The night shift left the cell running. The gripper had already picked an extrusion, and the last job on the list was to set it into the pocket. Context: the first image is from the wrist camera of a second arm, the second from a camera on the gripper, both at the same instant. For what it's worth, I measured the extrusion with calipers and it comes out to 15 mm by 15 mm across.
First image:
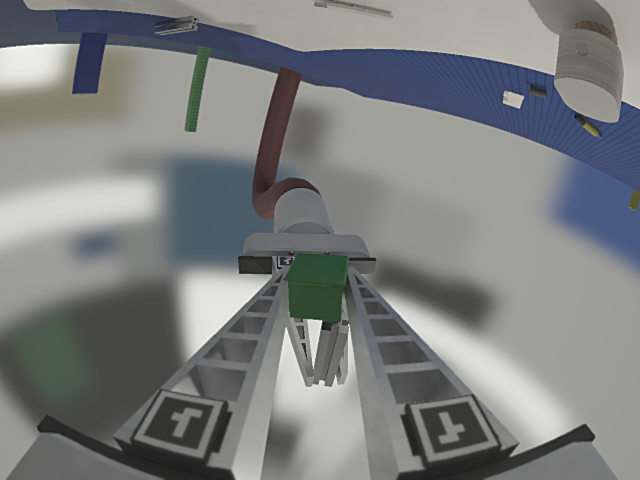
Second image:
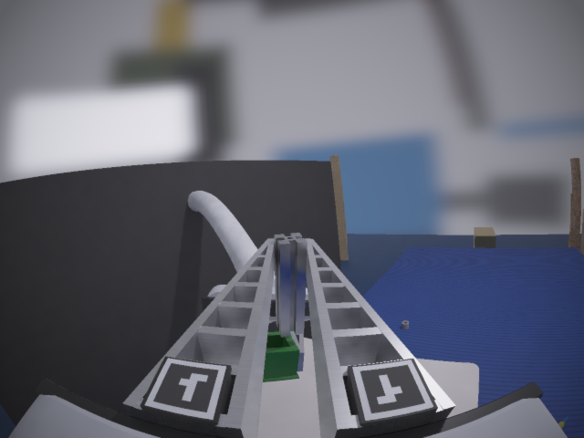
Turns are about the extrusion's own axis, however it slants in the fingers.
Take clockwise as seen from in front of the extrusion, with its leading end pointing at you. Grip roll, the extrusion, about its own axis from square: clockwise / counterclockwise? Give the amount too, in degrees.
clockwise, 15°

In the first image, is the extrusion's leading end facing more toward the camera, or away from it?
toward

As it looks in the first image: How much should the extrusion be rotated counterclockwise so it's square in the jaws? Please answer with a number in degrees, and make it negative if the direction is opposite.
+15

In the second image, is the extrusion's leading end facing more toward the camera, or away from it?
away

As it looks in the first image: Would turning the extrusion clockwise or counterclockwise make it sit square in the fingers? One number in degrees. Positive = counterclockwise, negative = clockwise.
+15
